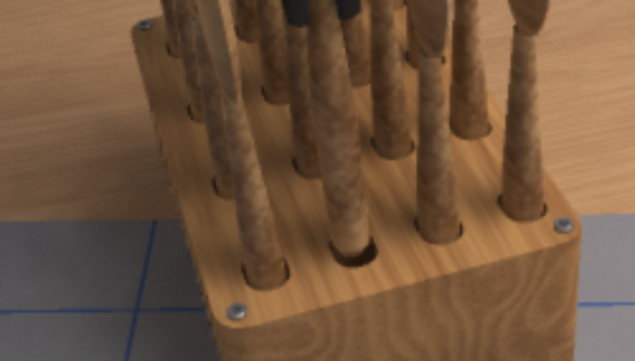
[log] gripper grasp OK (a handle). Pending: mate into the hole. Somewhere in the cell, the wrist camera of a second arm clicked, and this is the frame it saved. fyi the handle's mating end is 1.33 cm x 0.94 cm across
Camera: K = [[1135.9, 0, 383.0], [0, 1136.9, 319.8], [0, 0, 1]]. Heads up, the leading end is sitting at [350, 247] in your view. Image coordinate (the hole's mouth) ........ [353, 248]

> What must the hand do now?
It's lined up and straight, so push it straight in.

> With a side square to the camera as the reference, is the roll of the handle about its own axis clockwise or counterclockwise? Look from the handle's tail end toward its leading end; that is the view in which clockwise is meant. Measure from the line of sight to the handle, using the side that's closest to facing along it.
Counterclockwise

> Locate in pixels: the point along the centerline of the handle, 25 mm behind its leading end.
[340, 167]

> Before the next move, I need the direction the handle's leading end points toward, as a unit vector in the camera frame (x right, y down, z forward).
[0.07, 0.71, 0.70]

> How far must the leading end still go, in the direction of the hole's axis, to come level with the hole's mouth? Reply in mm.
0.2 mm

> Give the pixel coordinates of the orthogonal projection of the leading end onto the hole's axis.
[353, 247]

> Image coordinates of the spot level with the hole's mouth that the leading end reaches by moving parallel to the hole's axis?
[350, 247]
